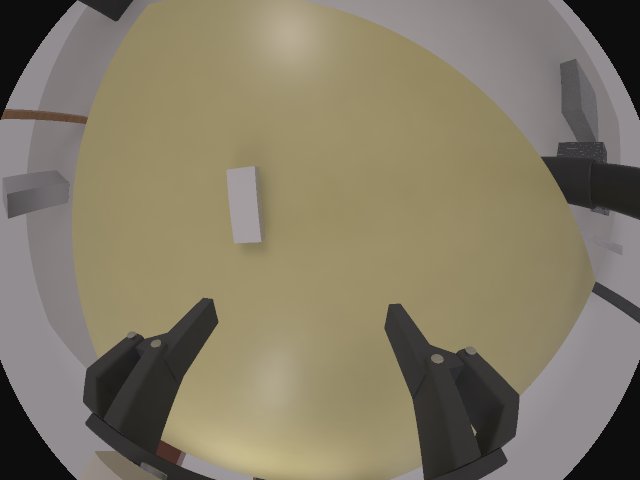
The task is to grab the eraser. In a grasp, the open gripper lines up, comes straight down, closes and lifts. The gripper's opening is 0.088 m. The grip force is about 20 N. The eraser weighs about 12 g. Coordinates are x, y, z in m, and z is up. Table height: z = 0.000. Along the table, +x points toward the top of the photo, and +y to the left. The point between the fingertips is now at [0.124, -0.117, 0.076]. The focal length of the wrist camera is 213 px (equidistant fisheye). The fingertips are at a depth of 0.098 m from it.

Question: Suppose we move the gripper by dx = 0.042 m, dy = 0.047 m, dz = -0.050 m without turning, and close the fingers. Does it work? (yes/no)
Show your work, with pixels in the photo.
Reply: Open fingertips: [183, 218] and [298, 216]
Their height above the table: 0.026 m
Way in: clear.
Between the pads: nothing. They close 0.014 m short of it.
Answer: no

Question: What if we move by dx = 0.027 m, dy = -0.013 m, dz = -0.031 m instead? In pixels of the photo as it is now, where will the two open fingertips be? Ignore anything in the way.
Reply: [249, 245] and [397, 247]

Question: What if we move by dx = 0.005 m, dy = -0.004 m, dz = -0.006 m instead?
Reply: [225, 298] and [392, 302]

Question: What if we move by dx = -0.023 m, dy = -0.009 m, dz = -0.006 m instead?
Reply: [243, 339] and [392, 341]

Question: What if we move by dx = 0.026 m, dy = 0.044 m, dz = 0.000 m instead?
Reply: [145, 262] and [294, 271]

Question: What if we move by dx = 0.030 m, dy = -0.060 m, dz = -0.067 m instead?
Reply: [327, 227] and [434, 230]

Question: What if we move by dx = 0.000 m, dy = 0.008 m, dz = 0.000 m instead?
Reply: [203, 309] and [371, 317]

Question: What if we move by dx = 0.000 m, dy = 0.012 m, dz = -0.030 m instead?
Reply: [219, 284] and [355, 289]

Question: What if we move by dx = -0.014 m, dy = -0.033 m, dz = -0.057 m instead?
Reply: [291, 288] and [404, 287]
